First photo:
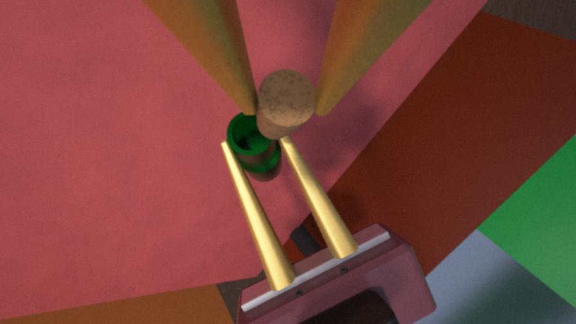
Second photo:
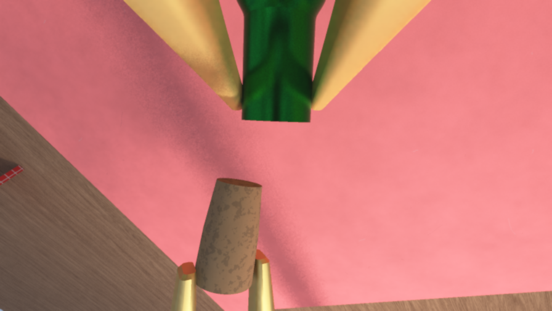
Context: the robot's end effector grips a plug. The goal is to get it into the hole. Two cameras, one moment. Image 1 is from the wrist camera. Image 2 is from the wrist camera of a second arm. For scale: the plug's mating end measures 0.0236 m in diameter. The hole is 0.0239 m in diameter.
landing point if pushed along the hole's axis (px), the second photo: [241, 120]
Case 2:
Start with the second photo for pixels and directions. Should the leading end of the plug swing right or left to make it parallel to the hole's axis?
left
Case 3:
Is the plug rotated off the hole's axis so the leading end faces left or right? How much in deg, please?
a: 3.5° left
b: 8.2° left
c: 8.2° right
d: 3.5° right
c
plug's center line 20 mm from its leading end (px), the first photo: [279, 112]
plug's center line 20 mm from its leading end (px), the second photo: [231, 228]
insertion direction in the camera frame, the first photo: [-0.01, 0.19, 0.98]
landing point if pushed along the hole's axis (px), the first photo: [275, 134]
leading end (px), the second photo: [239, 182]
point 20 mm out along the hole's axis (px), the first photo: [246, 123]
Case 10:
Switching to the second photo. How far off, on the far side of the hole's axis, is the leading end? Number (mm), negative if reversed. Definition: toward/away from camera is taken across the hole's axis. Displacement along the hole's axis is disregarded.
-7.7
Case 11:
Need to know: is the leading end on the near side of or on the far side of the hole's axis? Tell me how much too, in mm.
7.7 mm to the near side
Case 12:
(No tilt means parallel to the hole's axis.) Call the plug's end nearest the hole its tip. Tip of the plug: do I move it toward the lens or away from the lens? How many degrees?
Toward the lens, 6.4°
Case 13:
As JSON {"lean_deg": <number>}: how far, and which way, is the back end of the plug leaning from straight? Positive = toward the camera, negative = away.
{"lean_deg": 6.4}
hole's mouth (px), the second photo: [276, 121]
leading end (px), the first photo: [274, 122]
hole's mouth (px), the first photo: [250, 132]
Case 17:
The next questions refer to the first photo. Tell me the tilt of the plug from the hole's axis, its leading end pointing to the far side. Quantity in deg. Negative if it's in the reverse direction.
5.5
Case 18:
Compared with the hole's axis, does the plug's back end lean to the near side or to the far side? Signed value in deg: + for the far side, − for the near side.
-5.5
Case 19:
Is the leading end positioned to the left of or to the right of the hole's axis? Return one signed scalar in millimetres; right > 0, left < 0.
15.7
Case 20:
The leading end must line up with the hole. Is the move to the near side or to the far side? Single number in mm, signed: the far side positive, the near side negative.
6.1
